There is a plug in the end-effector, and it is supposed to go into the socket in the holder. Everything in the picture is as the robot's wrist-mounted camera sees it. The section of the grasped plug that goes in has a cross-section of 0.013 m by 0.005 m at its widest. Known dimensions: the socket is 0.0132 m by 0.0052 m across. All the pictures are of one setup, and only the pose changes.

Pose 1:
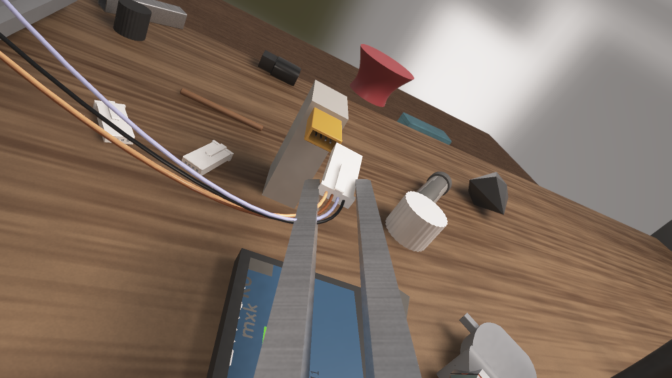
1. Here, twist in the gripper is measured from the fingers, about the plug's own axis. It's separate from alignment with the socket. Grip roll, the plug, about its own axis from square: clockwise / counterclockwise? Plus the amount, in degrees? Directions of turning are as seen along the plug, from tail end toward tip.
Clockwise, 27 degrees
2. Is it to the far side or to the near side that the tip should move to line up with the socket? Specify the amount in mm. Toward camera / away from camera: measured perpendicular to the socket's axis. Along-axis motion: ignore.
Near side, 1.9 mm
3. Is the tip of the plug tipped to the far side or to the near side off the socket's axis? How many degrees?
Near side, 7 degrees
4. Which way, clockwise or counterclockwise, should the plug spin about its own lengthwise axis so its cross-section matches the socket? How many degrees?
Clockwise, 1 degree
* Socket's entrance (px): (323, 140)
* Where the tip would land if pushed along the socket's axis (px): (346, 144)
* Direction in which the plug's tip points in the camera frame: [0.18, -0.64, 0.75]
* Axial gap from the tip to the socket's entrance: 8.1 mm

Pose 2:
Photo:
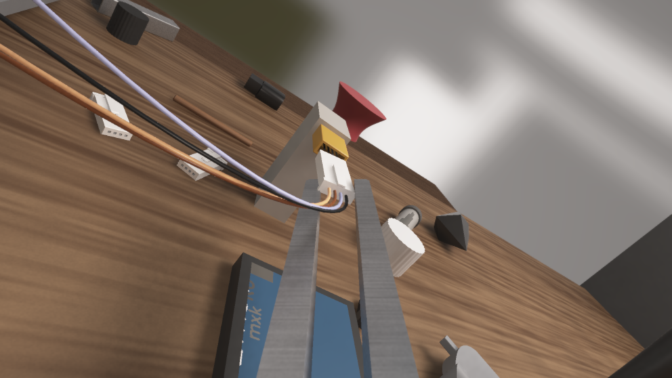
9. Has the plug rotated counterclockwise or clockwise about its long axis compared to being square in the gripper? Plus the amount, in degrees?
Clockwise, 29 degrees
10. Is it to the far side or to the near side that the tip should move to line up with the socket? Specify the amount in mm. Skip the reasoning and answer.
Far side, 2.1 mm
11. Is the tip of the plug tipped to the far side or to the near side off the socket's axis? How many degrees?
Near side, 2 degrees
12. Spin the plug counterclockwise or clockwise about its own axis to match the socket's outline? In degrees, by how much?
Clockwise, 8 degrees
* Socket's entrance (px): (331, 154)
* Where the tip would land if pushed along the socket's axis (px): (328, 150)
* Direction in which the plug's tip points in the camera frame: [-0.11, -0.49, 0.86]
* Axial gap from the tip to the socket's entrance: 10.7 mm

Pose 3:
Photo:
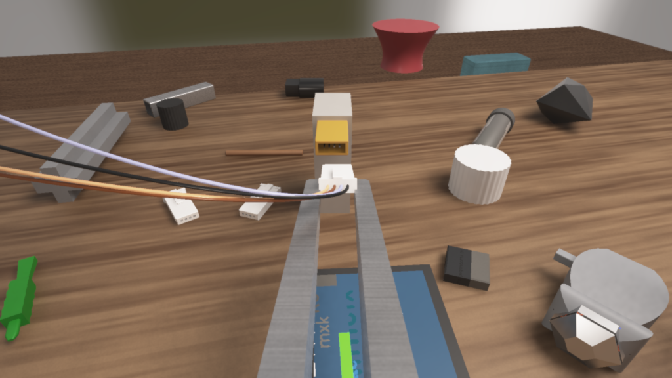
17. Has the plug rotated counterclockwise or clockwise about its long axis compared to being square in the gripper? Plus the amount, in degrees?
0 degrees
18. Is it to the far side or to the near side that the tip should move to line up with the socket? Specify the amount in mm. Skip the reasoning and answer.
Near side, 4.0 mm
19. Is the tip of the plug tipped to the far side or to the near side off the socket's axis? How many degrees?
Far side, 20 degrees
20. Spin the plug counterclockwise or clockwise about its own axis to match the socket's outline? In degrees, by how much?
0 degrees
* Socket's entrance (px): (331, 148)
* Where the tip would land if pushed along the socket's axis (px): (336, 155)
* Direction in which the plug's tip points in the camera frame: [-0.01, -0.26, 0.97]
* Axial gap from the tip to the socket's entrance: 12.9 mm

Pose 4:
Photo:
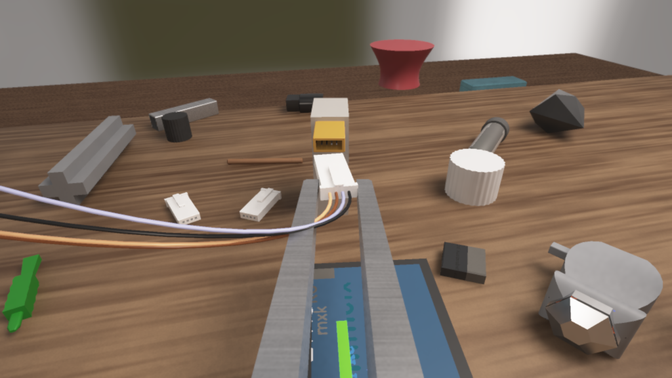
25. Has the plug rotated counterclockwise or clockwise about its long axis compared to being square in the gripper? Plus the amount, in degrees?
0 degrees
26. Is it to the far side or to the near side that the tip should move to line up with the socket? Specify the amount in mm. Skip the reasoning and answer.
Far side, 2.1 mm
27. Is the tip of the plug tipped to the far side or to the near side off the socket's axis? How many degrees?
Far side, 1 degree
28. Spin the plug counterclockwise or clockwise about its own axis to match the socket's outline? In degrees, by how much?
Counterclockwise, 1 degree
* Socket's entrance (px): (329, 145)
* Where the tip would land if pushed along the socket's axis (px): (329, 141)
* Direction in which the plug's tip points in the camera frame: [-0.16, -0.51, 0.85]
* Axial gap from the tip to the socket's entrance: 19.6 mm

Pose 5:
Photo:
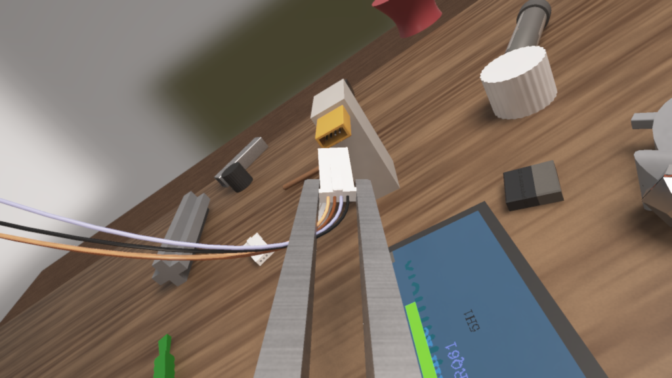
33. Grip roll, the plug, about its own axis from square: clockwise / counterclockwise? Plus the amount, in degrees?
0 degrees
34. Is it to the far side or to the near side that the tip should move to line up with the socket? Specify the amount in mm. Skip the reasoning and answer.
0.0 mm
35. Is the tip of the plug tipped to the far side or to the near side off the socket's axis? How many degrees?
Near side, 8 degrees
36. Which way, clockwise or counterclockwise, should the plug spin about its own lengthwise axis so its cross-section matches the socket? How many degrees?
Counterclockwise, 31 degrees
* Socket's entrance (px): (333, 137)
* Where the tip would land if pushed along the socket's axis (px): (333, 137)
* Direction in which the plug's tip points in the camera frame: [-0.08, -0.66, 0.75]
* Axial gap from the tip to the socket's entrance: 15.2 mm

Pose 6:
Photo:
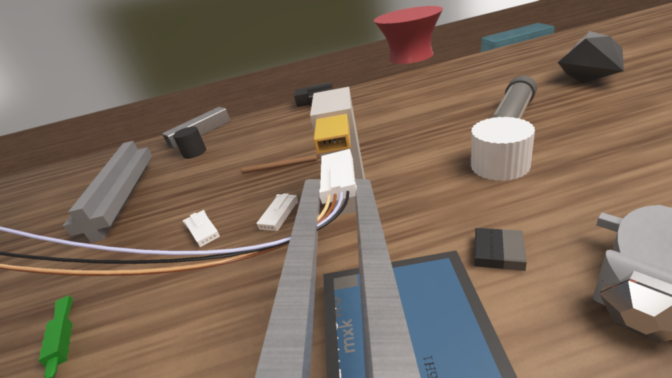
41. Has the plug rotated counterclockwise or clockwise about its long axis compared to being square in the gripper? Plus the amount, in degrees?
Counterclockwise, 15 degrees
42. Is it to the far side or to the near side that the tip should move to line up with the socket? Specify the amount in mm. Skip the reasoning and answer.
Near side, 3.0 mm
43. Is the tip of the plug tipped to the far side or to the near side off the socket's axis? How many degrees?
0 degrees
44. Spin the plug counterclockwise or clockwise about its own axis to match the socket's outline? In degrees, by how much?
Clockwise, 5 degrees
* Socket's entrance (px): (332, 144)
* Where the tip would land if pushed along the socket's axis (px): (337, 149)
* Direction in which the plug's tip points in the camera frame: [-0.02, -0.55, 0.83]
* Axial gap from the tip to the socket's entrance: 6.9 mm

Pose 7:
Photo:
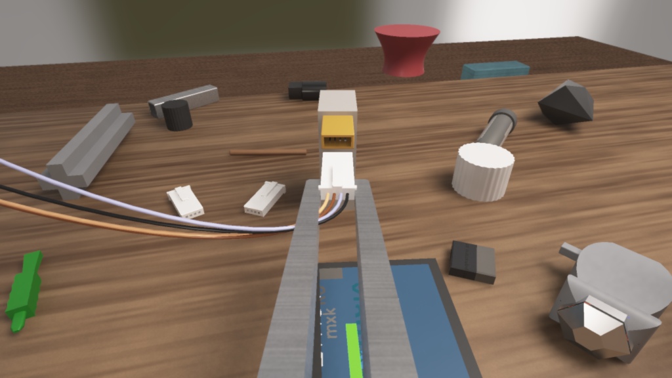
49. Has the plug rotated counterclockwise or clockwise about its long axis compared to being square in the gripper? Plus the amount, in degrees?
0 degrees
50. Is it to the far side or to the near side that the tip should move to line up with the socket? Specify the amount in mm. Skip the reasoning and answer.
0.0 mm
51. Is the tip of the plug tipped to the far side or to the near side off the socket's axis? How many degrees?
0 degrees
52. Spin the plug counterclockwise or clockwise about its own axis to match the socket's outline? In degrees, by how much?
0 degrees
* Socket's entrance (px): (337, 141)
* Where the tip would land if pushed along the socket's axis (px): (337, 141)
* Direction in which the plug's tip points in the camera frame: [0.00, -0.55, 0.83]
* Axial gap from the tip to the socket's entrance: 15.1 mm

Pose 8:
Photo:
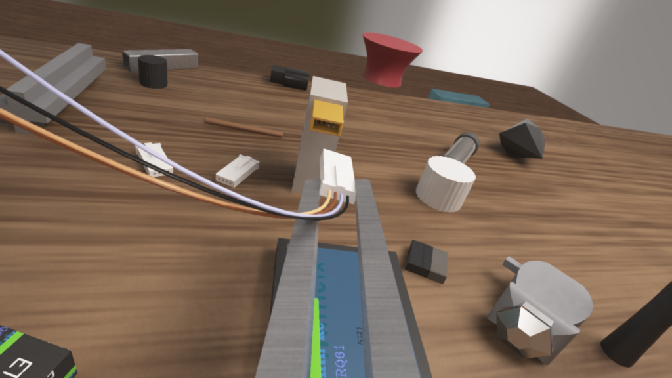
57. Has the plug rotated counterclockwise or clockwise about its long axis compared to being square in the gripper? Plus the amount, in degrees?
Clockwise, 20 degrees
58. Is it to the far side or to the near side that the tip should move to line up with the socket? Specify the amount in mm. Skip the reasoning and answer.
Near side, 3.6 mm
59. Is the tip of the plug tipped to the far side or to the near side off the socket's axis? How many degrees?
0 degrees
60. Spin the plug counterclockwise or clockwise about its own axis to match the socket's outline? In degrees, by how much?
Counterclockwise, 7 degrees
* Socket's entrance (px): (326, 126)
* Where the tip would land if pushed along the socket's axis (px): (334, 133)
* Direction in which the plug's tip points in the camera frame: [-0.05, -0.55, 0.84]
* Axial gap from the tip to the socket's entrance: 25.5 mm
